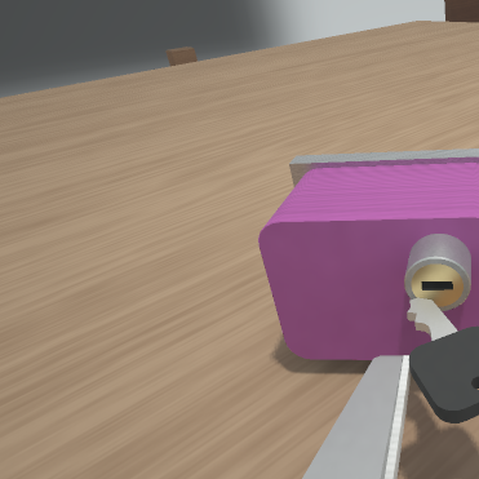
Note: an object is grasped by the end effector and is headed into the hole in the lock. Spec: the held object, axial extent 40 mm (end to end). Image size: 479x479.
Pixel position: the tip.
(414, 302)

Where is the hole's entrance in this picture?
(437, 285)

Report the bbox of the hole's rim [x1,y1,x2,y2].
[421, 281, 453, 290]

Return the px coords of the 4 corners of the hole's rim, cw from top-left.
(421, 281), (452, 281), (453, 289), (422, 290)

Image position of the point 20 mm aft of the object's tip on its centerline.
(447, 345)

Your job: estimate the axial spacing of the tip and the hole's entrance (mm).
0.8

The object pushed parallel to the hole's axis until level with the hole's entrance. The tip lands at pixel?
(414, 301)

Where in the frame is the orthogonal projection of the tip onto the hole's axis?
(437, 287)

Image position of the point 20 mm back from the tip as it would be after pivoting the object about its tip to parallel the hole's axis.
(405, 354)

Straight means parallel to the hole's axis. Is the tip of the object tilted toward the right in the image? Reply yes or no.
no

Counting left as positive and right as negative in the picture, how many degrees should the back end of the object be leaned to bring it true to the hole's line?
29°

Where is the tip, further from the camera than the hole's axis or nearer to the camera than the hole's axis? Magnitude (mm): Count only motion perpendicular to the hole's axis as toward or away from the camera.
6.3 mm further

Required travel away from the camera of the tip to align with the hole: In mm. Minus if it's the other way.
-6.3

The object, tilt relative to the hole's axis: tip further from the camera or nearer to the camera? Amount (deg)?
8° further

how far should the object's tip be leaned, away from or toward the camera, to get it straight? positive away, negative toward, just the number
-8°
